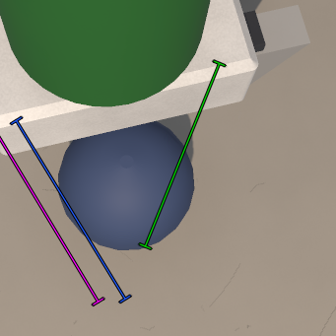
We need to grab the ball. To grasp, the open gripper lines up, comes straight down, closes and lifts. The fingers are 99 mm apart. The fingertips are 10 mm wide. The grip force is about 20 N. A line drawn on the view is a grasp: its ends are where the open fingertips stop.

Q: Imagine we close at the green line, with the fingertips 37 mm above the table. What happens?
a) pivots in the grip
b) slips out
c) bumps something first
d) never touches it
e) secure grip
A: c
